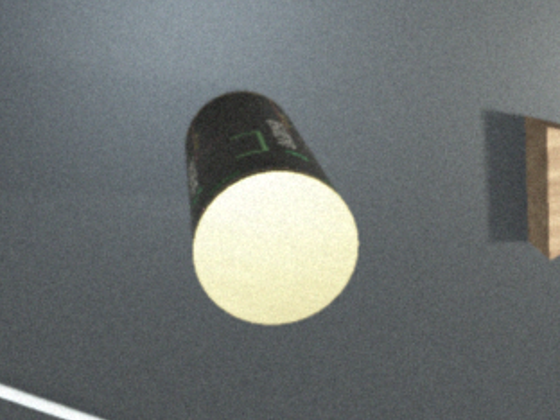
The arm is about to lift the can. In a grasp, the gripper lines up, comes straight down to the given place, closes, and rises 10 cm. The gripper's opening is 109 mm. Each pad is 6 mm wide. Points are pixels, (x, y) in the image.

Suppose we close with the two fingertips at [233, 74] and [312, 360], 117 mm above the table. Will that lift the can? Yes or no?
Yes
